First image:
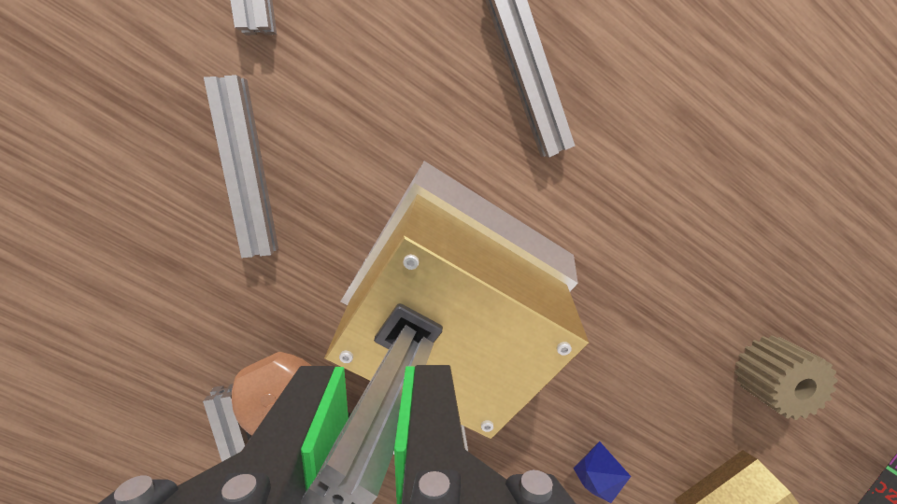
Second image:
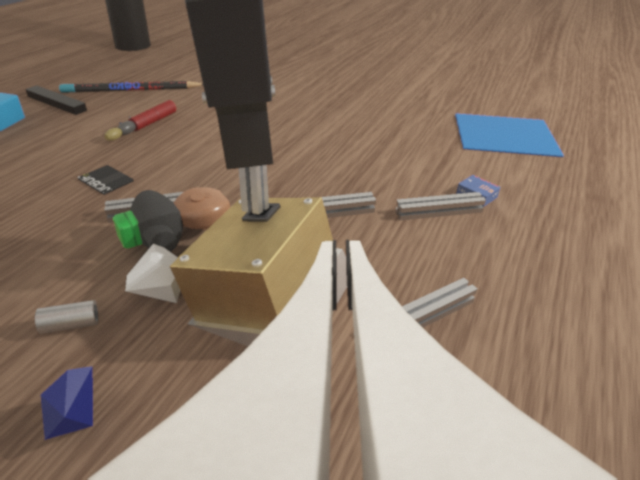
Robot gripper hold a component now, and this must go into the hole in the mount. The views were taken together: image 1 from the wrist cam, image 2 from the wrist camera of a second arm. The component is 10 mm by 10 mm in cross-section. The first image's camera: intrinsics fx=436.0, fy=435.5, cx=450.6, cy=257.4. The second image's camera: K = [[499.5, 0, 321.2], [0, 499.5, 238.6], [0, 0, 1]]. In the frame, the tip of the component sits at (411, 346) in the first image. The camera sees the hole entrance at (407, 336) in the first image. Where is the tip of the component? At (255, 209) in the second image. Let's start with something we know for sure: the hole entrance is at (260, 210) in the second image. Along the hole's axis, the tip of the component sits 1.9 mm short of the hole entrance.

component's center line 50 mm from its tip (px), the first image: (355, 462)
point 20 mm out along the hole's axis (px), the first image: (398, 384)
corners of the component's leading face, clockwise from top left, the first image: (405, 324), (433, 343), (416, 367), (388, 349)
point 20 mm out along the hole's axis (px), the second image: (249, 175)
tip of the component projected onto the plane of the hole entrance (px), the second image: (256, 212)
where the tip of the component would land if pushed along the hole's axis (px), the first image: (411, 342)

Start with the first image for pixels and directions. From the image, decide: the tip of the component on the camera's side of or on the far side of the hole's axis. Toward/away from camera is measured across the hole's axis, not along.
far side

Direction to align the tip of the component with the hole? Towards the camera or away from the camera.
towards

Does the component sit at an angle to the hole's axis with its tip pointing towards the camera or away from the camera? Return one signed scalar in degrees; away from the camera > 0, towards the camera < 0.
12

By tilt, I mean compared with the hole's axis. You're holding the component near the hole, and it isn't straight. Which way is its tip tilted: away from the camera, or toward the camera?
away

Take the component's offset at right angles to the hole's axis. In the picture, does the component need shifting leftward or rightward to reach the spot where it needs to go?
It needs shifting leftward.

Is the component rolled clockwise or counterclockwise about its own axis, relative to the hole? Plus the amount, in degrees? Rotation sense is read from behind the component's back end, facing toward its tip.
0°

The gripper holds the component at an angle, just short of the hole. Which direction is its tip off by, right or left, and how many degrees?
Right, 7 degrees

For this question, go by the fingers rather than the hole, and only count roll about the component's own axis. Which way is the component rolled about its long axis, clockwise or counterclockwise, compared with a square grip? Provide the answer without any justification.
clockwise
